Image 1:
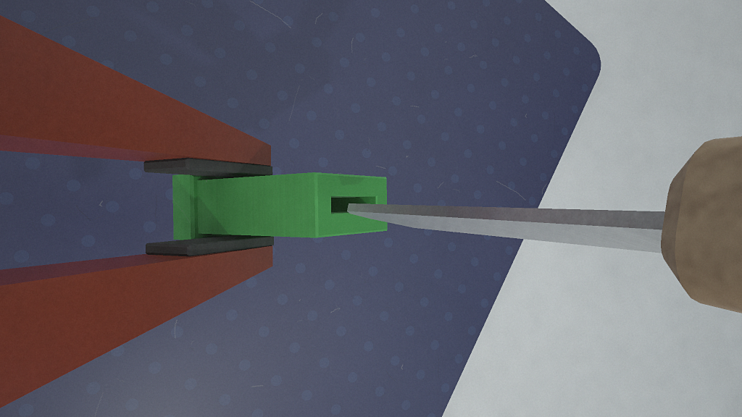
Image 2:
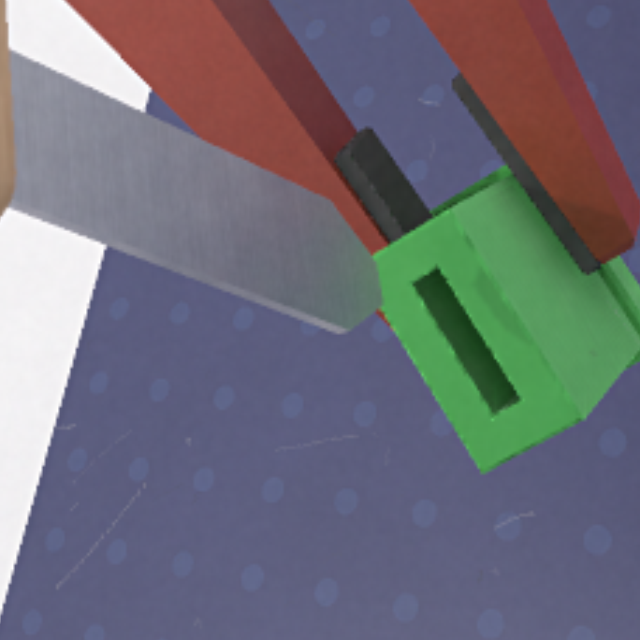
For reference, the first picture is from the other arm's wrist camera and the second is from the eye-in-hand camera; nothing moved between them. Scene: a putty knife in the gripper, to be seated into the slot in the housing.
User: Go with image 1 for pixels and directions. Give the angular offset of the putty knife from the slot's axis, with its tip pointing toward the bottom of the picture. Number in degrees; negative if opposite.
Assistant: -1.5
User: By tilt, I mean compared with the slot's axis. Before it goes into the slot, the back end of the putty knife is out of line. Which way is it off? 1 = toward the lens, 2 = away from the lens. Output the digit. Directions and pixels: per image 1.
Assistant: 1
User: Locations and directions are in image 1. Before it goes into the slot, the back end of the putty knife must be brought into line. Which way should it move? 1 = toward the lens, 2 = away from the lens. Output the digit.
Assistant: 2
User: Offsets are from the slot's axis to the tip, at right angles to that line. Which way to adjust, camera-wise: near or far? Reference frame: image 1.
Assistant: Far.
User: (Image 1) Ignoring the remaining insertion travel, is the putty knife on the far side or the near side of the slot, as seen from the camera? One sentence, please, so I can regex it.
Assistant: It is on the near side.
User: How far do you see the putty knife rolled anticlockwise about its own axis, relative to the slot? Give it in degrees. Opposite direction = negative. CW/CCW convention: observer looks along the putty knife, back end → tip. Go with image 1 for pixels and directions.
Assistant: -13.6
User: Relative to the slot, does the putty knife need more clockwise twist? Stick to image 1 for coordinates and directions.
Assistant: No.
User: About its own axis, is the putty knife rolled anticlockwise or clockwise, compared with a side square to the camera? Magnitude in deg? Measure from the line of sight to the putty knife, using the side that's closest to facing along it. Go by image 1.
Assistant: Clockwise, 8.9°
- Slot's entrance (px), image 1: [355, 204]
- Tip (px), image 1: [360, 214]
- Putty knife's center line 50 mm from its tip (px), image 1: [615, 232]
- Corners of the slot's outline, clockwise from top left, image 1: [331, 196], [376, 196], [376, 211], [332, 213]
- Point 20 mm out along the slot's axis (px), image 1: [443, 203]
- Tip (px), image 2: [377, 284]
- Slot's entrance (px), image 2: [465, 341]
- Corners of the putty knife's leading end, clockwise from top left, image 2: [371, 264], [377, 263], [383, 304], [378, 306]
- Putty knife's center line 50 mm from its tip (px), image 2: [54, 146]
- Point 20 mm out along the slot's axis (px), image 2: [410, 386]
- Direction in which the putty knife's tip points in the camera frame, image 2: [0.63, 0.36, 0.69]
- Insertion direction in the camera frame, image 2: [0.44, 0.00, 0.90]
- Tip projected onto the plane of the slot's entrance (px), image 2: [400, 270]
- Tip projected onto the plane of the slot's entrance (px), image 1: [326, 214]
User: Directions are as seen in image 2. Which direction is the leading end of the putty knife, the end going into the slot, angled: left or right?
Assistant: right
